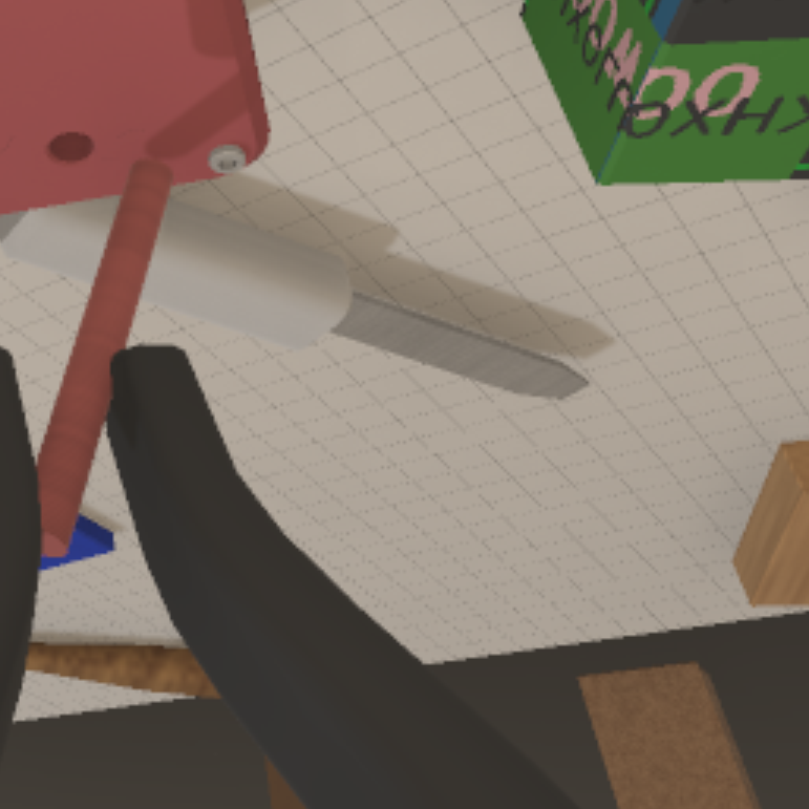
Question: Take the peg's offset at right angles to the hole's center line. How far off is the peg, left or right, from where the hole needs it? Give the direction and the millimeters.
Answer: 9.3 mm right
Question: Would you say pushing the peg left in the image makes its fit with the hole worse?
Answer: No
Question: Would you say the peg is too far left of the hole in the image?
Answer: No
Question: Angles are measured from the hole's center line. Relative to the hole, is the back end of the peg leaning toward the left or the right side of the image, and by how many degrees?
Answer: Toward the left side, 16 degrees
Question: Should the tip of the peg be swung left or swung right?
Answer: It should be swung left.
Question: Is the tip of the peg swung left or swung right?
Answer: It's swung right.
